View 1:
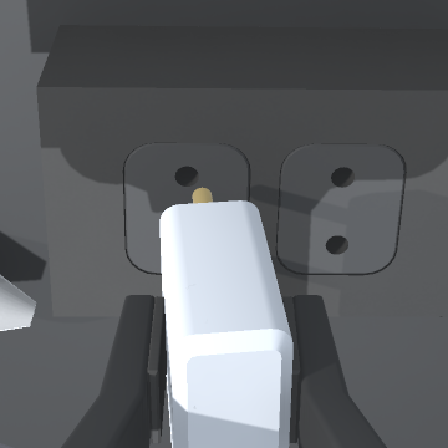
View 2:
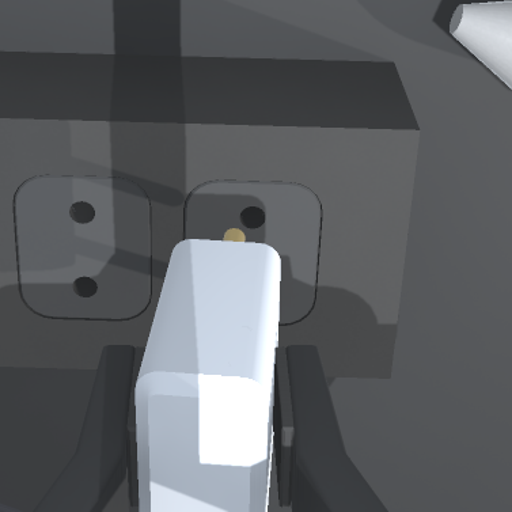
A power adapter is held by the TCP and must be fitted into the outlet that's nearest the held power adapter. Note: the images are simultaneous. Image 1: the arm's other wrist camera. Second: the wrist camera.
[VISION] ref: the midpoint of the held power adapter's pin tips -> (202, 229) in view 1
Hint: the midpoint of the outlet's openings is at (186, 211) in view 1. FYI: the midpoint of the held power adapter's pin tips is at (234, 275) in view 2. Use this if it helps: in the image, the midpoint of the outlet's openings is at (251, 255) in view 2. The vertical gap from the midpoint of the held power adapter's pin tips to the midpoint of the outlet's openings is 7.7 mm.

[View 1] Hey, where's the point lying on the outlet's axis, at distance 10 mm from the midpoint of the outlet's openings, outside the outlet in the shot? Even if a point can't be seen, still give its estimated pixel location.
(186, 235)

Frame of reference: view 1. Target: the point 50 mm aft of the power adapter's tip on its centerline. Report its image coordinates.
(227, 391)

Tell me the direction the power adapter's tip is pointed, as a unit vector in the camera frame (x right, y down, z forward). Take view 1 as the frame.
[-0.11, -0.43, 0.90]

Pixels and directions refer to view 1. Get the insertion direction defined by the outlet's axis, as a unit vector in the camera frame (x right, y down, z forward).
[-0.02, -0.42, 0.91]

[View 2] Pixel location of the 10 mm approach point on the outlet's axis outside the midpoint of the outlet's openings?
(251, 282)

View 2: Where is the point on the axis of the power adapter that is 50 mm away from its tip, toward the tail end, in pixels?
(206, 444)

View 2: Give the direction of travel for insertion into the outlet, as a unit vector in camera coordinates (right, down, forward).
[0.02, -0.41, 0.91]

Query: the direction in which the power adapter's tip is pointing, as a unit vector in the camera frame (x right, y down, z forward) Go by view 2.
[0.11, -0.40, 0.91]

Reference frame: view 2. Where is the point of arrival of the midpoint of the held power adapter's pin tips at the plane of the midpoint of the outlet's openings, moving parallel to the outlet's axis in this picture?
(234, 255)

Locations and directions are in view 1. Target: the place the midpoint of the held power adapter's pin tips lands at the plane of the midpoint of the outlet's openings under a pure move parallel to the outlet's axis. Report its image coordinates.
(202, 211)

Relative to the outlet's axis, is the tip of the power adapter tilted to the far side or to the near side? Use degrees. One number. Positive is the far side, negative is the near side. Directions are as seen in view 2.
1

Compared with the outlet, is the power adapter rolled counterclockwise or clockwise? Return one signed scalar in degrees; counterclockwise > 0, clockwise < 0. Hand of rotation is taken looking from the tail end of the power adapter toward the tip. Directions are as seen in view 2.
1

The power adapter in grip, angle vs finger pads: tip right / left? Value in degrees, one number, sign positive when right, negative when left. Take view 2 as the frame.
6

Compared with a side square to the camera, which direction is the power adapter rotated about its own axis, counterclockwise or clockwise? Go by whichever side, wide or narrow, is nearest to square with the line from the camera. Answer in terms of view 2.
counterclockwise
